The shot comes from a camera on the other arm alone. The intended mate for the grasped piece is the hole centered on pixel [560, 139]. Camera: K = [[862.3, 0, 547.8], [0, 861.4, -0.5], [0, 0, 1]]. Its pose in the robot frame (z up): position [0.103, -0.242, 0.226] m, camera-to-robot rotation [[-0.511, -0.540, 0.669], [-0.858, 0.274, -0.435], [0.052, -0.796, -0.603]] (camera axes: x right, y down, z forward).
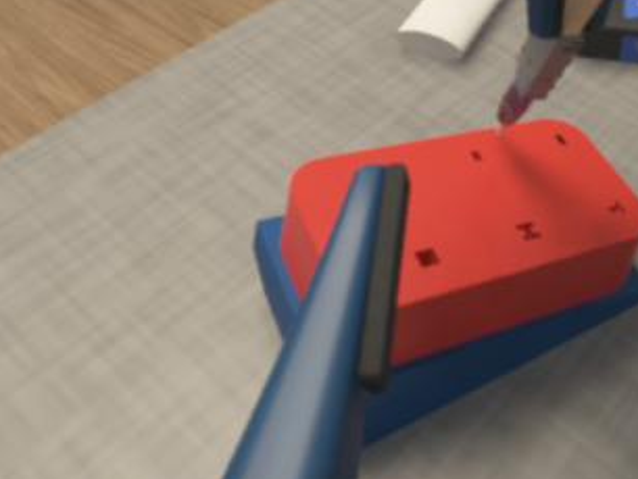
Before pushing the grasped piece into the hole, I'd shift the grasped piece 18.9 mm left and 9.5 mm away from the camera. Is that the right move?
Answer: Not yet. That move goes the wrong way. Tilt the grasped piece's rear end 7.3° left and 29.3° away from the camera, pivoting on its tip. Twist it 14.9° counterclockwise, as seen from its rear end. Move the grasped piece 18.9 mm right and 9.5 mm away from the camera. Then slide it straight in.
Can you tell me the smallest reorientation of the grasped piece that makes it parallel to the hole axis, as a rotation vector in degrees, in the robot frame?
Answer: [14, 26, 7]
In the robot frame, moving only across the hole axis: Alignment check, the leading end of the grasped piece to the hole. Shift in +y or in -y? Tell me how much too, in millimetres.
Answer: -y, 19.7 mm
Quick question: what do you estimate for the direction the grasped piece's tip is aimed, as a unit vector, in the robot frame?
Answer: [0.44, -0.01, -0.90]
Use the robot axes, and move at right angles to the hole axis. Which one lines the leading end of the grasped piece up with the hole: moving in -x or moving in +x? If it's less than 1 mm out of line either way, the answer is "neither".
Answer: -x
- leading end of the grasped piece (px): [498, 129]
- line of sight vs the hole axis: 53.2°
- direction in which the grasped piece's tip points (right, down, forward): [-0.27, 0.47, 0.84]
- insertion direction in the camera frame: [-0.27, 0.84, 0.47]
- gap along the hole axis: 3.3 mm
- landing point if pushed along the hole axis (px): [495, 137]
